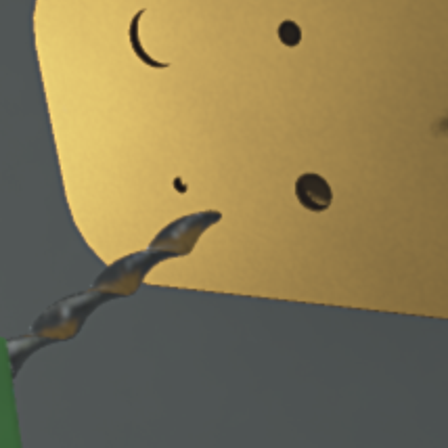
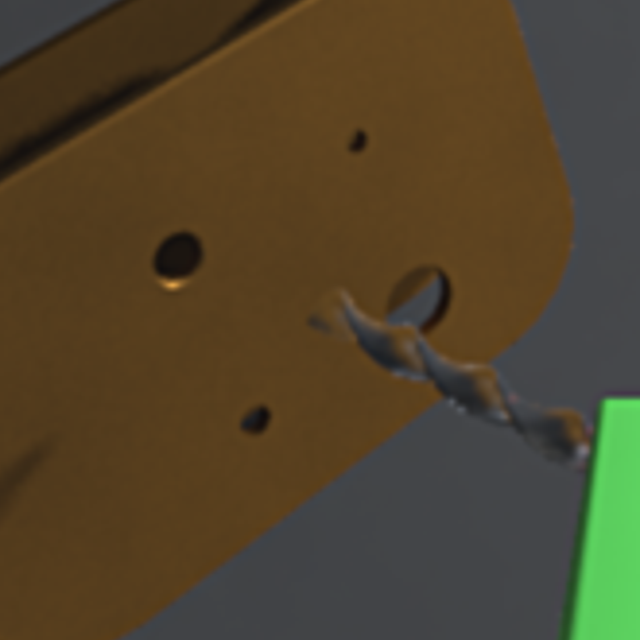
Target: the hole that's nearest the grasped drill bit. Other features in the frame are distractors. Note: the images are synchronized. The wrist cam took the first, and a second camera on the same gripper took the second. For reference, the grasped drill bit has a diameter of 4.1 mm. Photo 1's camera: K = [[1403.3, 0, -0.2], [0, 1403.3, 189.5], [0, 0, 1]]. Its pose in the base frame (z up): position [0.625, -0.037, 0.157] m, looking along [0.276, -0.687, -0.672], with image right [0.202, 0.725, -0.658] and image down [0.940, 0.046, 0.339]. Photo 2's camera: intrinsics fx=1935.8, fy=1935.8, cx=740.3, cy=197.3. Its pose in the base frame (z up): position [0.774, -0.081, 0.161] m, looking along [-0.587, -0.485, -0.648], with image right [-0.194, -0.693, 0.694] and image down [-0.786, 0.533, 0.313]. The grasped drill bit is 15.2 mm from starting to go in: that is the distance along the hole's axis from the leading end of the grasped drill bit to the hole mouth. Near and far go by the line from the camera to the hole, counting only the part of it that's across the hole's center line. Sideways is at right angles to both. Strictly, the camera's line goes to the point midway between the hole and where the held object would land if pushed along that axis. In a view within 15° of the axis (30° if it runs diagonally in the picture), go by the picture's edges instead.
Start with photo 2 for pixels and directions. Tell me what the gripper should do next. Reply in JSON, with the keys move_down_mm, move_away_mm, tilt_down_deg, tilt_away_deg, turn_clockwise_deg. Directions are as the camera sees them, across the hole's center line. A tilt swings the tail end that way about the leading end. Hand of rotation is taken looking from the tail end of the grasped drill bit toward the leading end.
{"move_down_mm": 3.2, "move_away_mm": -4.0, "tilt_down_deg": 2, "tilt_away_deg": 2, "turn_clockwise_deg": 0}
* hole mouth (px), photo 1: (313, 192)
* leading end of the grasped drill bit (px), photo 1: (208, 218)
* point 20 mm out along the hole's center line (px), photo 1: (222, 253)
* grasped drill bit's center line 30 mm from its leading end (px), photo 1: (41, 336)
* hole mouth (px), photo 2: (178, 258)
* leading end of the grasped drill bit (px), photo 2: (325, 307)
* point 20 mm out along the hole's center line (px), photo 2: (304, 341)
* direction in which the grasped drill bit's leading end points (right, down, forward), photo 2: [-0.70, -0.26, 0.67]
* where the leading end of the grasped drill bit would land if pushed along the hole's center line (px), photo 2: (231, 248)
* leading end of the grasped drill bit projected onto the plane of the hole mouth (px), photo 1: (277, 174)
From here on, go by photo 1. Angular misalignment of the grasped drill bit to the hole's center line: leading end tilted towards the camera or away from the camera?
towards
